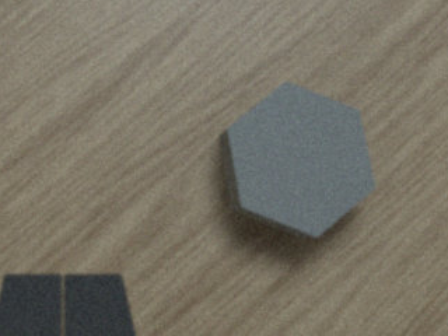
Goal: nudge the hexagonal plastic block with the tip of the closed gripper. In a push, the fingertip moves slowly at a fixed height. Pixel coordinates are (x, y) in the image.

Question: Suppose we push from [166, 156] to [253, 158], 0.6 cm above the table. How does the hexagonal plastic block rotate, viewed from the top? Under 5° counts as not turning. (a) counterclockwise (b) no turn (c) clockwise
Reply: b
